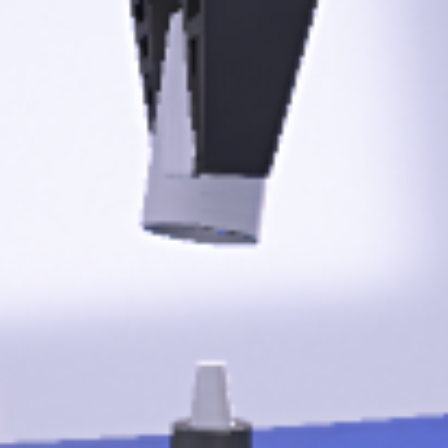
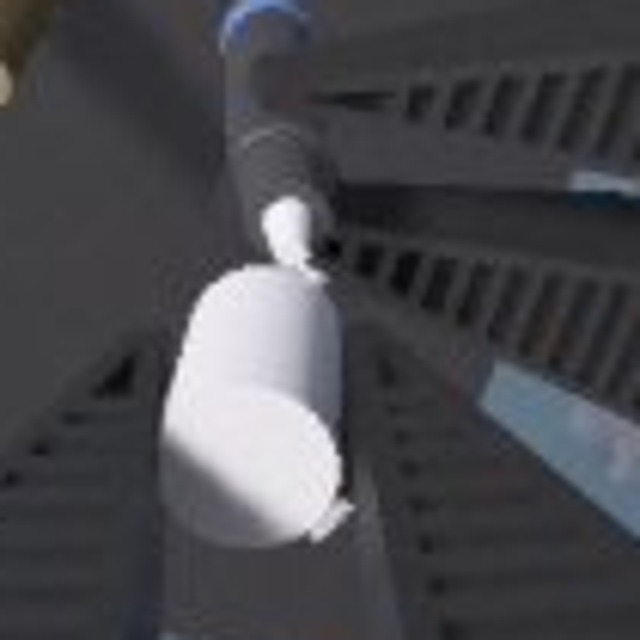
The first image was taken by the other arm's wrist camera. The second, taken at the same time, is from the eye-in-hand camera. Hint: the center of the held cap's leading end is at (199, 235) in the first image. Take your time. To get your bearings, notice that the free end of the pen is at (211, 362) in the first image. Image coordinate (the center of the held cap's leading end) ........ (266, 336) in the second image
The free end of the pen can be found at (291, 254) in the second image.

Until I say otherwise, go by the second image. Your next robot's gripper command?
Swing the held cap's rear end 5° right and 10° away from the camera, pivoting on its leading end. Shift the held cap 3.7 mm right. Then slide it straight on.

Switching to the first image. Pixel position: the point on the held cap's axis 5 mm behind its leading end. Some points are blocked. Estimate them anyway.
(204, 200)

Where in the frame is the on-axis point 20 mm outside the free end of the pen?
(211, 212)

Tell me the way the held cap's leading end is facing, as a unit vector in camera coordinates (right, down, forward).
[-0.13, 0.99, -0.06]

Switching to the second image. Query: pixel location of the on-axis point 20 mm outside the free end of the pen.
(301, 346)

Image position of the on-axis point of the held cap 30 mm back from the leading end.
(245, 469)

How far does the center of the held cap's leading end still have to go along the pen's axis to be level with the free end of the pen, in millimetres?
16.8 mm

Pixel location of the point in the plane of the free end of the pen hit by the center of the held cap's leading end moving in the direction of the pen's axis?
(261, 260)

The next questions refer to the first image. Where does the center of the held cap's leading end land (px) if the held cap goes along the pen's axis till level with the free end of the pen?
(200, 359)
